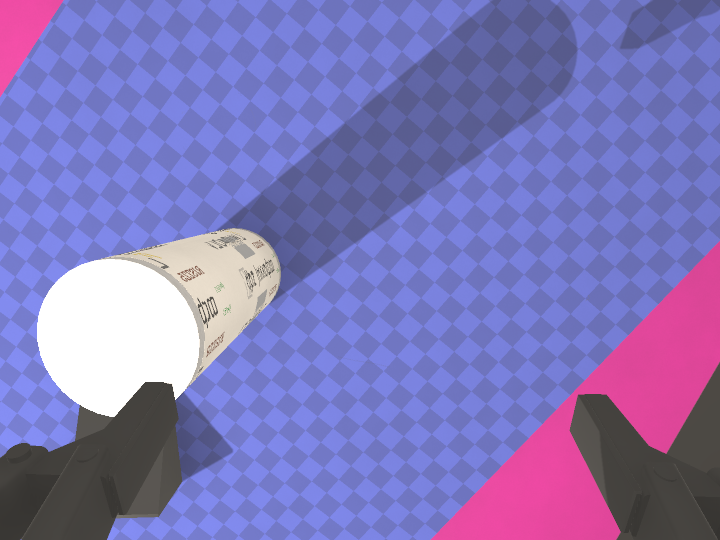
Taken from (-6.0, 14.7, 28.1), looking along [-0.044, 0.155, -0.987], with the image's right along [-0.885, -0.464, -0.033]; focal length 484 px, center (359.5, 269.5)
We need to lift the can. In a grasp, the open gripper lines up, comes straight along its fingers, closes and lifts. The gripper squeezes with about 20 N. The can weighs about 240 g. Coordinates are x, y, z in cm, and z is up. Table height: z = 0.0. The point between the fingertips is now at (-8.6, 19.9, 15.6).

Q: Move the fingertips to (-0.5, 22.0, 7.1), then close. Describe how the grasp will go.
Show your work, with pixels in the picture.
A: Open fingertips: (70, 277) and (312, 282)
Their height above the table: 7.1 cm
Way in: clear.
The fingers overlap it by 6.6 cm from their tips.
Width at the pads: 5.4 cm
Once gripped, the pads press on it about 10° from head-on.
Weight: about 240 g
Center of mass: (195, 296)
The pads can hold that.
Answer: It's held firmly, and lifts cleanly.

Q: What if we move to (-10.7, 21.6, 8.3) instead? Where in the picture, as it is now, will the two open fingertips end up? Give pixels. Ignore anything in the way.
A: (271, 384) and (525, 391)

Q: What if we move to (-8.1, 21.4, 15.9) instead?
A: (132, 442) and (531, 455)

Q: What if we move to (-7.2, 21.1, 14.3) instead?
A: (135, 394) and (493, 404)

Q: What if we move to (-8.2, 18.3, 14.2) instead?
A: (202, 329) and (570, 338)

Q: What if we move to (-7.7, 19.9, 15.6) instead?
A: (147, 386) and (544, 397)

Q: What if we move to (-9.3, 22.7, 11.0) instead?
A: (212, 419) and (500, 427)

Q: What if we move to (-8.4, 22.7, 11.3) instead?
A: (189, 410) and (481, 419)
